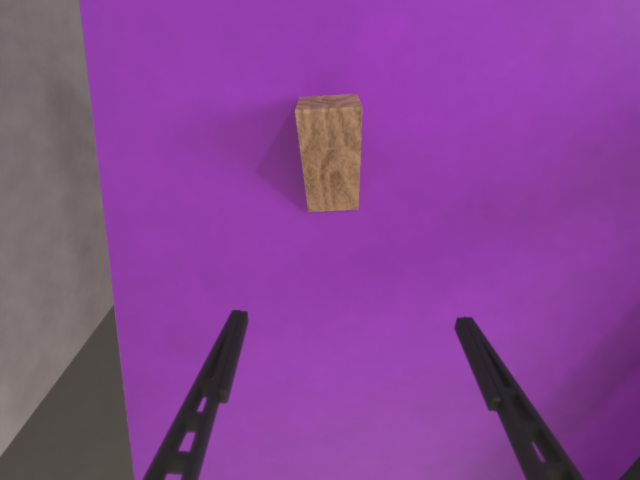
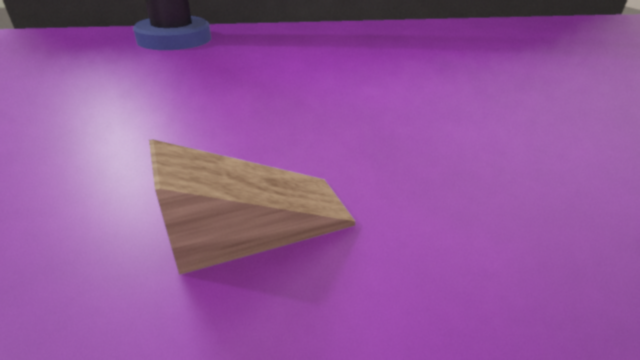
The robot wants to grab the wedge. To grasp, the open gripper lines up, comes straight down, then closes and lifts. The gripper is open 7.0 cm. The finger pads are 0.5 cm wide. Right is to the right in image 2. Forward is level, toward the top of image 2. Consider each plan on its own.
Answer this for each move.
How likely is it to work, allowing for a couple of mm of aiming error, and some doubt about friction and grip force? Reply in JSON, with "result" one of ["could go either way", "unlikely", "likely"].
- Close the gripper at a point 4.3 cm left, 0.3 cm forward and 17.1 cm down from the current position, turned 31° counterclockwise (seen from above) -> {"result": "unlikely"}
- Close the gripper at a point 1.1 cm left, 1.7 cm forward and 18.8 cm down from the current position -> {"result": "unlikely"}
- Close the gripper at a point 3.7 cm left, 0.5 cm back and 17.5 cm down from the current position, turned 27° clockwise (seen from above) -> {"result": "unlikely"}
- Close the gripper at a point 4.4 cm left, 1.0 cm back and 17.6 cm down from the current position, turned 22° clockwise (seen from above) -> {"result": "unlikely"}
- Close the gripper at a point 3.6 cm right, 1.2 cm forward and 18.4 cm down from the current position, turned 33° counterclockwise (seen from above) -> {"result": "unlikely"}
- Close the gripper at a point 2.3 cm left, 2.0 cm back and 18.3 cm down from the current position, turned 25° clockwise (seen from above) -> {"result": "could go either way"}
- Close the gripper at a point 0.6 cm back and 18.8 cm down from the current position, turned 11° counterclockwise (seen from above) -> {"result": "likely"}
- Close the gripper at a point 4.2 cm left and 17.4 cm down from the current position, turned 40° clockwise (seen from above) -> {"result": "unlikely"}
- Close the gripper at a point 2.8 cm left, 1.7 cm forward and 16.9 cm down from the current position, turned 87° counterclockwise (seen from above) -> {"result": "unlikely"}
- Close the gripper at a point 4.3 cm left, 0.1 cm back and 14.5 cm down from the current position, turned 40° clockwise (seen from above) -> {"result": "unlikely"}
